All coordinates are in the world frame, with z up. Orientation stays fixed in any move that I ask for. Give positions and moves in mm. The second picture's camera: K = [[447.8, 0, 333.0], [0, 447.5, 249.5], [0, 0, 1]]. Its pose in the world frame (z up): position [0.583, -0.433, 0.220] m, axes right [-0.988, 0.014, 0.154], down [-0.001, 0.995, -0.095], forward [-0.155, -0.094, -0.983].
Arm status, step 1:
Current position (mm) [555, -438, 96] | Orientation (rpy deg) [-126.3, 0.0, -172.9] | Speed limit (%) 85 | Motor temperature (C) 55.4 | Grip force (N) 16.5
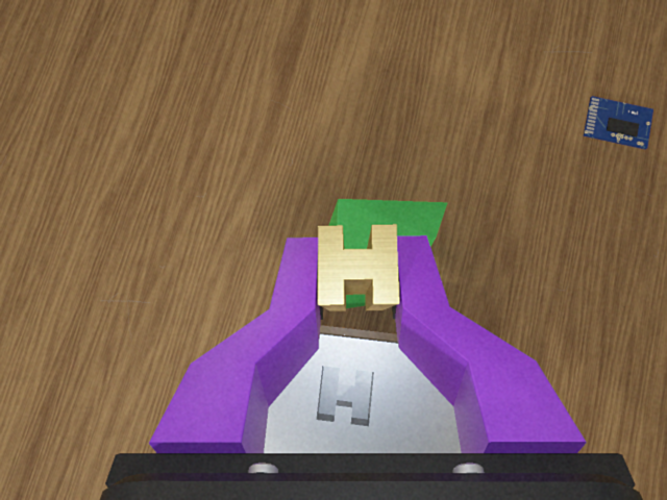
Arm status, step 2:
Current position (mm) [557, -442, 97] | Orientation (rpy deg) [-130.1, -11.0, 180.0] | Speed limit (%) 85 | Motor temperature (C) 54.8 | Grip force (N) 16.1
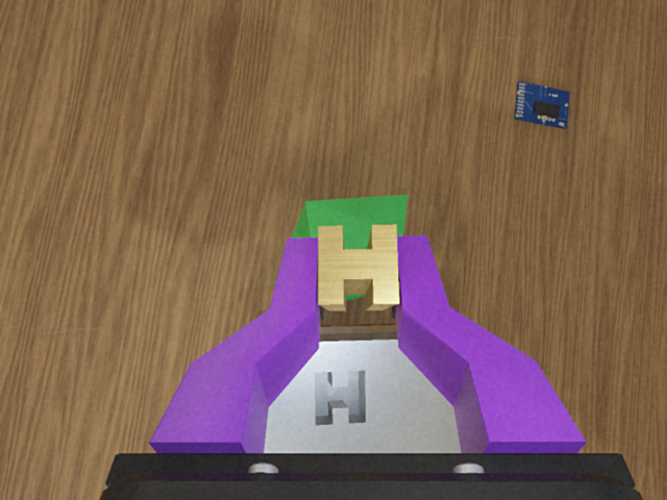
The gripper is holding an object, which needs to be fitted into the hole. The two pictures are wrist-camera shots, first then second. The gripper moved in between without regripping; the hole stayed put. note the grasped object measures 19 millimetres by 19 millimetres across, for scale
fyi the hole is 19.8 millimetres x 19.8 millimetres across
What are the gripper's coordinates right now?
[557, -442, 97]
